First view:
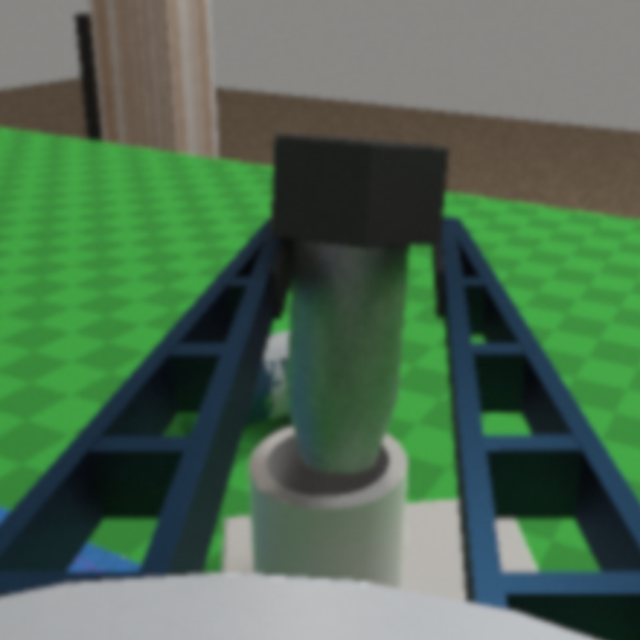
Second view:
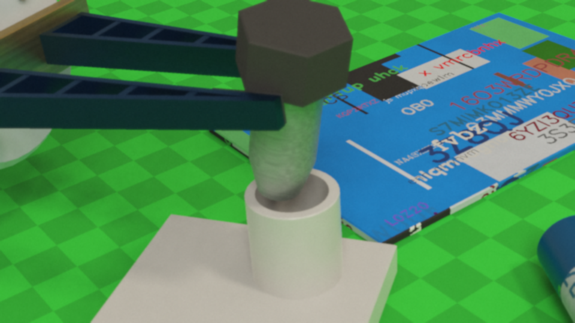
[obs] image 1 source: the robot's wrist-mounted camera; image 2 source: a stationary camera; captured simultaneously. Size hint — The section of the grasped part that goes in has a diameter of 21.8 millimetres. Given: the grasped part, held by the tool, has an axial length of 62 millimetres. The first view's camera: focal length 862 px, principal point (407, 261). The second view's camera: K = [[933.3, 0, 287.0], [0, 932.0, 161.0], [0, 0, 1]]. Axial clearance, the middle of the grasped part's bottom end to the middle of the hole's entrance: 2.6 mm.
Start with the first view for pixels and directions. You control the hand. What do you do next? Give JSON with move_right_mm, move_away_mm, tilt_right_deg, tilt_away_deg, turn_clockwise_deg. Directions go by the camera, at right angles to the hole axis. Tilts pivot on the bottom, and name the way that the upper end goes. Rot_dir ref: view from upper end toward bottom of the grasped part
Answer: {"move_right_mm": -1.9, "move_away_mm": 3.5, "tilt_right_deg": -4, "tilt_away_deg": -11, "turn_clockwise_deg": 0}
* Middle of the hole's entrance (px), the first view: (328, 459)
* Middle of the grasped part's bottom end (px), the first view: (338, 458)
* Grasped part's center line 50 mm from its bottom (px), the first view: (354, 203)
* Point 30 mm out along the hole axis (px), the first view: (327, 322)
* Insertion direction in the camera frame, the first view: [-0.02, 0.94, 0.34]
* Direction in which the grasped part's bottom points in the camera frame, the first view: [-0.07, 0.99, 0.15]
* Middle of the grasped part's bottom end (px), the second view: (279, 186)
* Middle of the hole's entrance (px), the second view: (291, 191)
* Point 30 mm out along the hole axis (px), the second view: (285, 111)
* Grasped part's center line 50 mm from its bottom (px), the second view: (291, 58)
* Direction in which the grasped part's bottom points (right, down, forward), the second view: [-0.08, 0.78, 0.63]
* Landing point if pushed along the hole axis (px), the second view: (279, 192)
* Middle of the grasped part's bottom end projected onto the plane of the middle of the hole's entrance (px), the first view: (338, 469)

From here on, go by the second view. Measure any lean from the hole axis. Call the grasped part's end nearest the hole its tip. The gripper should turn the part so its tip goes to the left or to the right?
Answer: So the tip goes to the right.

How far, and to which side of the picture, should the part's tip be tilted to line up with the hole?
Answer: 8° to the right
